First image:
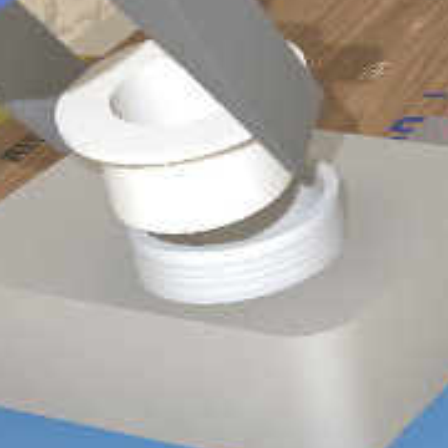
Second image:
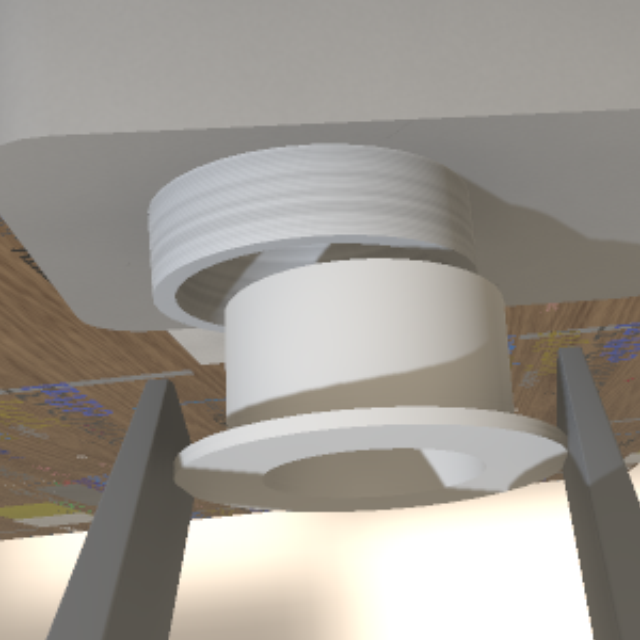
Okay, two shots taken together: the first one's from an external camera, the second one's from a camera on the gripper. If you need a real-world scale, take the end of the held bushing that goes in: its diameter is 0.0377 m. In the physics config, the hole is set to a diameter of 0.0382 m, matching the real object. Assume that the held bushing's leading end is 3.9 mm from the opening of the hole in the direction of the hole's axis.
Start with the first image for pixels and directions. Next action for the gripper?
Tilt the held bushing's back end 5° to the far side, pivoting on its leading end. Shift the held bushing 5.1 mm right and 3.4 mm to the near side. Then guide it straight in.

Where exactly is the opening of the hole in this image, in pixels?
[232, 200]

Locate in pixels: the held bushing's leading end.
[203, 182]

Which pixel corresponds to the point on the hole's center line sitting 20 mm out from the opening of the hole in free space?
[214, 112]

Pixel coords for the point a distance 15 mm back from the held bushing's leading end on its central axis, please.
[188, 119]

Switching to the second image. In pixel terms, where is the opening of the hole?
[318, 292]

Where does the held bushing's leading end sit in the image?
[365, 314]

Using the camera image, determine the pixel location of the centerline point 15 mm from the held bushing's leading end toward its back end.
[371, 421]

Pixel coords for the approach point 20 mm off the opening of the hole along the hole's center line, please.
[331, 436]

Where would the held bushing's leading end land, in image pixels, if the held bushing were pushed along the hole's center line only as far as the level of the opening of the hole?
[363, 287]

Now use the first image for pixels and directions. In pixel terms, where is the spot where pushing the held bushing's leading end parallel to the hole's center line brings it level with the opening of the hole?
[206, 198]

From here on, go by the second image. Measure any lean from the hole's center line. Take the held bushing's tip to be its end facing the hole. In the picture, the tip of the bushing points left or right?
right

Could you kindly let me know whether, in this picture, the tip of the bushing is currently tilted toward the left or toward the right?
The tip is tilted toward the right.
